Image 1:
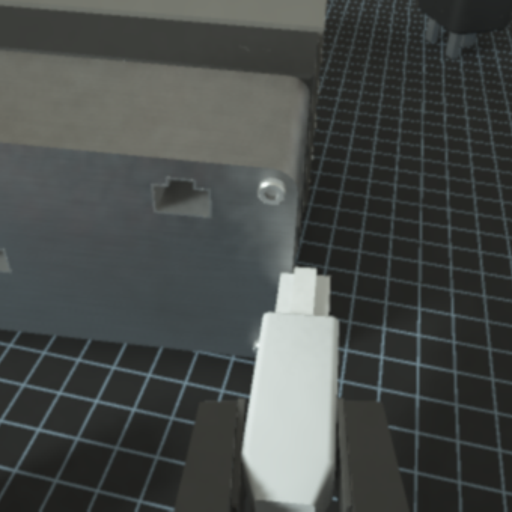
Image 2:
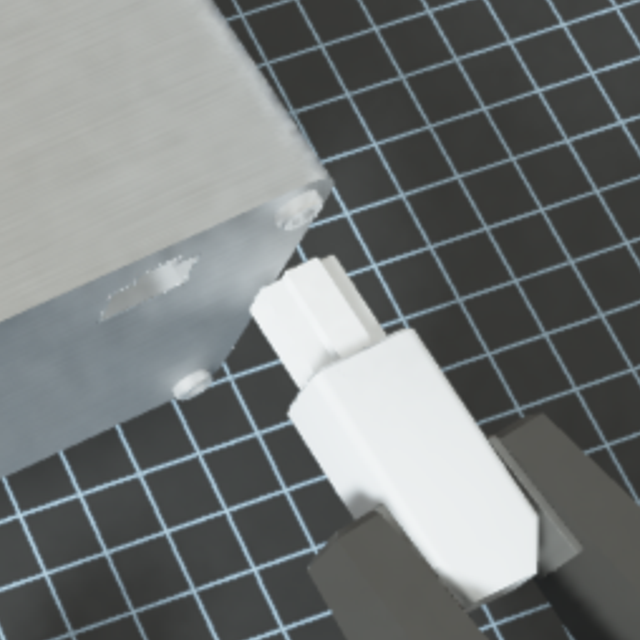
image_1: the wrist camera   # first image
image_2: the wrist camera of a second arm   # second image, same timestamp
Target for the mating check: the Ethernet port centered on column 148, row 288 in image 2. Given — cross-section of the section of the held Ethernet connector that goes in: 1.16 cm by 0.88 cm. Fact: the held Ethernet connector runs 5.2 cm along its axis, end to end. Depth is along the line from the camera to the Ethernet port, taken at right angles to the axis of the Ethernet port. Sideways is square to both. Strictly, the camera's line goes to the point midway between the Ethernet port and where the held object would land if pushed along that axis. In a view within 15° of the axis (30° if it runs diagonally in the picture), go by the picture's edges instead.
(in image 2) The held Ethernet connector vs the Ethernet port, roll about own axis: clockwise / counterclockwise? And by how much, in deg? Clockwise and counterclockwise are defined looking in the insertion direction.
counterclockwise, 3 degrees

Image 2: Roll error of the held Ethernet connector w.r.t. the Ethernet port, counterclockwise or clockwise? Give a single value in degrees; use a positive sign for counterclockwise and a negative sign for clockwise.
+3

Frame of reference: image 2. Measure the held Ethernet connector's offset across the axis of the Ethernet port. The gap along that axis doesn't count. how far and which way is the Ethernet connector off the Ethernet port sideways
16 mm right

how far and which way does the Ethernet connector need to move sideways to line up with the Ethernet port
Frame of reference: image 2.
16 mm left

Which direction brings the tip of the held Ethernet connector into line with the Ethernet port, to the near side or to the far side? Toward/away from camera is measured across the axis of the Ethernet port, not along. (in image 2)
near side

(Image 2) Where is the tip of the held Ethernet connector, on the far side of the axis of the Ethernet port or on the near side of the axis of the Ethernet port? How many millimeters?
far side, 33 mm

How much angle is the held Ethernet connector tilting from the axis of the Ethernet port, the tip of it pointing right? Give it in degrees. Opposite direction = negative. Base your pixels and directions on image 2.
0

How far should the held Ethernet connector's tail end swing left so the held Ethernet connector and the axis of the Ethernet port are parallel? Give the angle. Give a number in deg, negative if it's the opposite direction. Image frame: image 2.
0
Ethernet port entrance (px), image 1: (181, 201)
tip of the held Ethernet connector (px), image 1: (305, 283)
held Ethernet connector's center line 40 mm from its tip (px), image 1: (290, 447)
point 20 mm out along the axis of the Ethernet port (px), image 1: (157, 266)
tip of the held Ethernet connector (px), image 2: (290, 281)
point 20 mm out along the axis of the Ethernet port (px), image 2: (229, 418)
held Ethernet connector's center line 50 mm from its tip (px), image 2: (487, 585)
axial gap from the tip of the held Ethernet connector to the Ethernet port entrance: 0 mm
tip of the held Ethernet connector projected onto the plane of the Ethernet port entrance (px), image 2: (289, 280)
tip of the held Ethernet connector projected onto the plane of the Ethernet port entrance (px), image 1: (305, 283)

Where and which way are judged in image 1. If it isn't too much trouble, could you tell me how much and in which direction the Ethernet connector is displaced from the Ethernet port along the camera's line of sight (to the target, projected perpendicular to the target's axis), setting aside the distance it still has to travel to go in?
17 mm away from the camera

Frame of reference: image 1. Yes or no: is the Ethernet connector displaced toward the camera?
No
